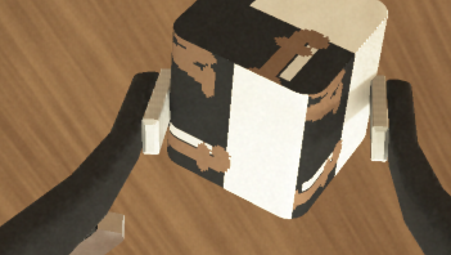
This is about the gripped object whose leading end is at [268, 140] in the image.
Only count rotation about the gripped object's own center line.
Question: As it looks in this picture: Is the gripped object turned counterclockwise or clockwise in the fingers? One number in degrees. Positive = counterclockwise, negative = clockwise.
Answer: -27
